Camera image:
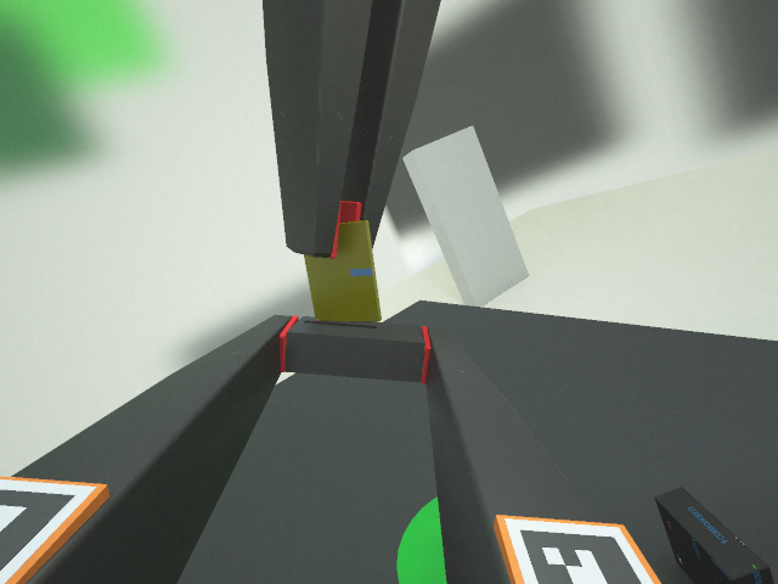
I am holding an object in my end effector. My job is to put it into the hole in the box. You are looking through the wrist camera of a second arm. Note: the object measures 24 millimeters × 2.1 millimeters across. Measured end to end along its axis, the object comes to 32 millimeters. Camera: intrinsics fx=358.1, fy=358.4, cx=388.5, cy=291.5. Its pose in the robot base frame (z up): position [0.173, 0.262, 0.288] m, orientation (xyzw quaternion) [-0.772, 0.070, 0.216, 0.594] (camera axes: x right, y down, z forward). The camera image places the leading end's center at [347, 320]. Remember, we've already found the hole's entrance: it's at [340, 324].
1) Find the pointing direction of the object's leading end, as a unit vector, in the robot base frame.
[-0.30, -0.02, -0.95]
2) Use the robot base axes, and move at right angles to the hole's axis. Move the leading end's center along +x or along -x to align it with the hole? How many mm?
-x, 3 mm
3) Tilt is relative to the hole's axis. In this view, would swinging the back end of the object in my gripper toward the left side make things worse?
Yes
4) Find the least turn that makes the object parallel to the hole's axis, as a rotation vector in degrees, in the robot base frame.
[-6, 11, 2]
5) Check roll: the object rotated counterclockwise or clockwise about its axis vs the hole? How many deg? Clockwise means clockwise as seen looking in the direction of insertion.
Clockwise, 21 degrees
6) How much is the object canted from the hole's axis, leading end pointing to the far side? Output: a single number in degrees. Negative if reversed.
3
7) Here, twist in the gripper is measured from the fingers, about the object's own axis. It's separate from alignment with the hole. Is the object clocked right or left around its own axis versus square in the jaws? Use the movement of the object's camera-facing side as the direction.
Right
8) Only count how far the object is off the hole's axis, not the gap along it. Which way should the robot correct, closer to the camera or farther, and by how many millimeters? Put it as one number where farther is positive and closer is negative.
+2 mm
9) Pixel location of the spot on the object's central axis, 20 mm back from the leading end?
[338, 261]
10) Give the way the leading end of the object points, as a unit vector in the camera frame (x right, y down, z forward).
[0.12, 0.96, 0.25]
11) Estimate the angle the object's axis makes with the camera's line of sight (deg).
72 degrees
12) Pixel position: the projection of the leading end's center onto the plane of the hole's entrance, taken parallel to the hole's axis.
[347, 326]
